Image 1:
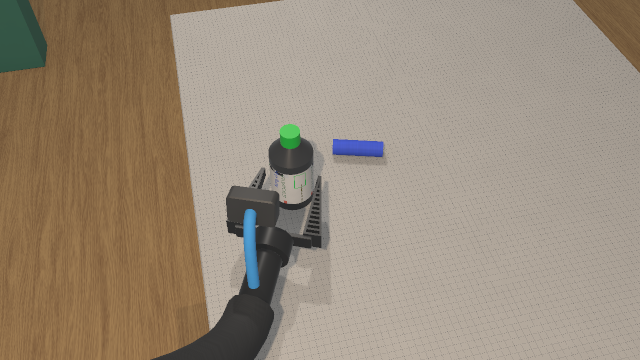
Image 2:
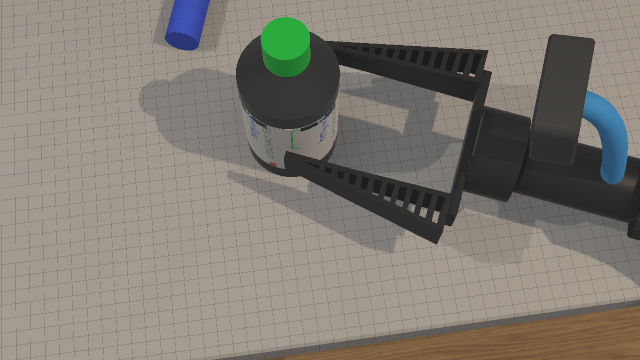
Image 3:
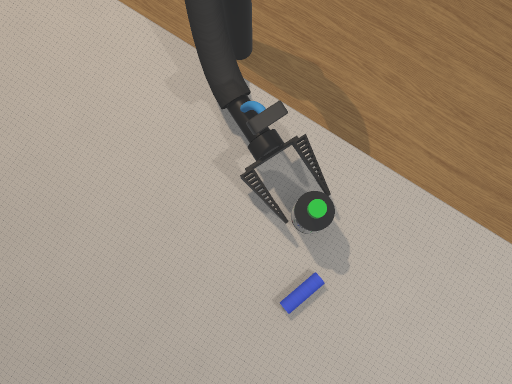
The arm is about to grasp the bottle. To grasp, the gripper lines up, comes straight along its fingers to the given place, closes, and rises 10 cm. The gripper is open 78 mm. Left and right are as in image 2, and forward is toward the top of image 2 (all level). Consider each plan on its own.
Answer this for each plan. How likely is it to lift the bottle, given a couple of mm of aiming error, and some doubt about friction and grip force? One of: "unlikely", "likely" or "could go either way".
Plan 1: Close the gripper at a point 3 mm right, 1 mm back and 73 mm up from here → unlikely
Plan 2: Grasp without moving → could go either way
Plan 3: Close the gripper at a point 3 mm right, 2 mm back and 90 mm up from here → unlikely
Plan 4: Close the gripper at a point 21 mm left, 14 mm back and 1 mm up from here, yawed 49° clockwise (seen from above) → unlikely
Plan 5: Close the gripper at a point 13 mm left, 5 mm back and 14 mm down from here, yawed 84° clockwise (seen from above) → likely
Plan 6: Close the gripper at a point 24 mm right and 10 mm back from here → unlikely
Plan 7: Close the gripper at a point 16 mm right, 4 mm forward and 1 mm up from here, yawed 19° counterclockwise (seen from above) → unlikely
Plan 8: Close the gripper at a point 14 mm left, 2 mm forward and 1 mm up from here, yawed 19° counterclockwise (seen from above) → likely
